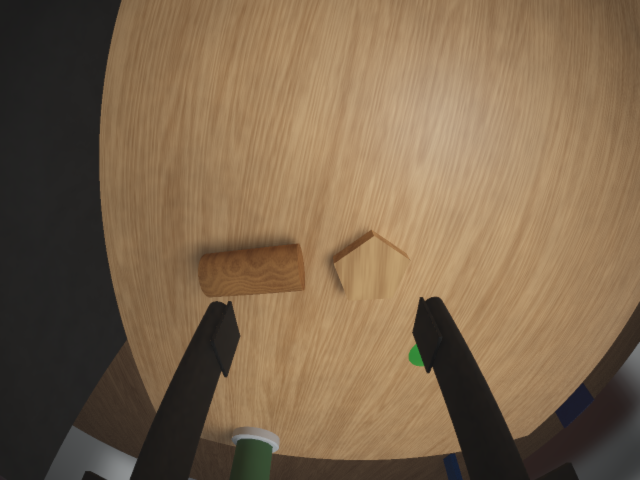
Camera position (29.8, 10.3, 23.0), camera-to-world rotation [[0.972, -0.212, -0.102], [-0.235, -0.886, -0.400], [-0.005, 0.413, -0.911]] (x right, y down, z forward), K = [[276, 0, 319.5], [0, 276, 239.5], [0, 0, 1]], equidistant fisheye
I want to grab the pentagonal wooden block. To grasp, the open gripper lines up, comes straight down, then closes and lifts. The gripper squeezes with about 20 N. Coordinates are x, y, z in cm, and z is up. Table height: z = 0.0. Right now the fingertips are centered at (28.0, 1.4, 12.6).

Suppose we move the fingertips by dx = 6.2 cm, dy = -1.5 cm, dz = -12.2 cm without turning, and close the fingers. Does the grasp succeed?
No.

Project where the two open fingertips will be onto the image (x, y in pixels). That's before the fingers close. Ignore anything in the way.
(345, 228) and (441, 226)

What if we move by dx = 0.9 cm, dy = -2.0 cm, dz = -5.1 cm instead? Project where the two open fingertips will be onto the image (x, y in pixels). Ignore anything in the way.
(278, 291) and (409, 287)

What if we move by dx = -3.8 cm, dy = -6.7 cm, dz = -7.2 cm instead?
(248, 328) and (352, 328)

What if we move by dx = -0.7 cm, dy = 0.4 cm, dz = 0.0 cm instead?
(221, 314) and (402, 312)

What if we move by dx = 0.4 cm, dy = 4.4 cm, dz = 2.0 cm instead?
(190, 263) and (436, 258)
